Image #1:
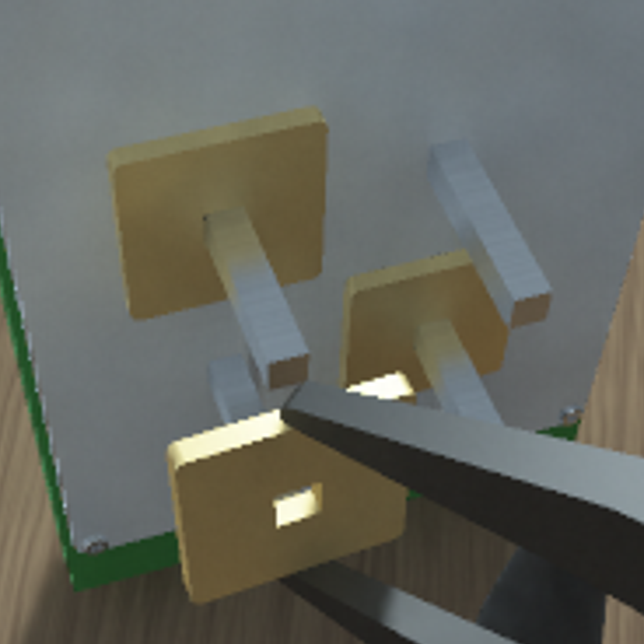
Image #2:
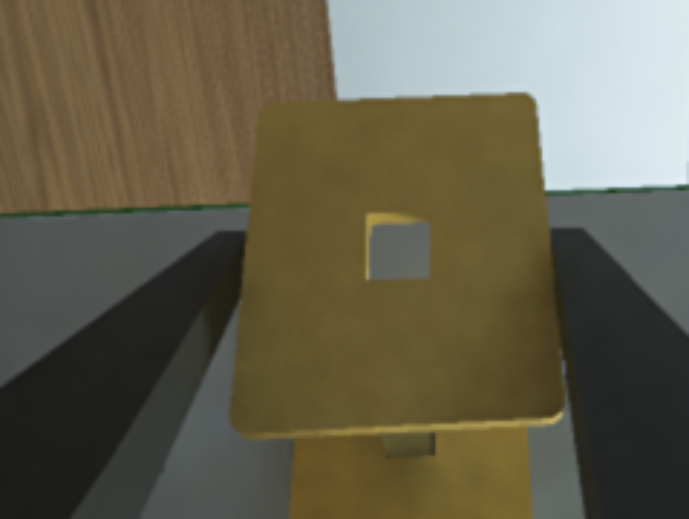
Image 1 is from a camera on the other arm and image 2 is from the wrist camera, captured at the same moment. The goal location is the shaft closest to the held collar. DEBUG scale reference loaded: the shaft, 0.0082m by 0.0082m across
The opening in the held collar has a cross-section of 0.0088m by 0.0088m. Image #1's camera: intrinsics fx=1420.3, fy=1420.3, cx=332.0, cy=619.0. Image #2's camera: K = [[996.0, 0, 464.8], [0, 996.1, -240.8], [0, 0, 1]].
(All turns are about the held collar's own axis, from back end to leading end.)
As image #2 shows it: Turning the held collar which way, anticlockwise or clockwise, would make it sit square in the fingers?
clockwise
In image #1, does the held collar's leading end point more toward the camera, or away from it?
away
